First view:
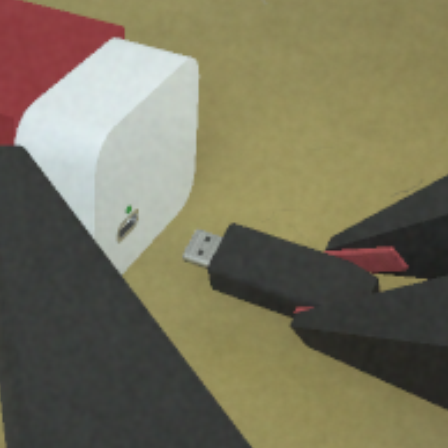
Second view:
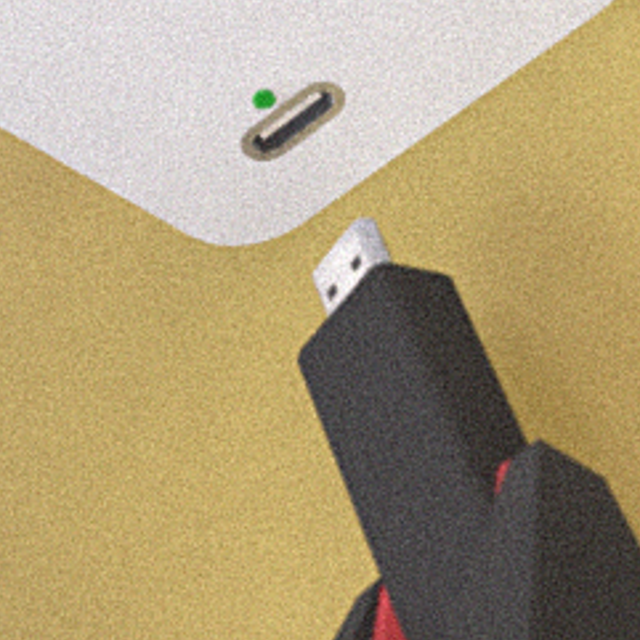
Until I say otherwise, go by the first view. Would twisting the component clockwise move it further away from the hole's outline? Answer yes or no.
No
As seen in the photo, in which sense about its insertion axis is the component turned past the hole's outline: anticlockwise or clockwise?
anticlockwise
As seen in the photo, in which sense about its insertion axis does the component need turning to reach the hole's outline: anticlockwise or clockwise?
clockwise
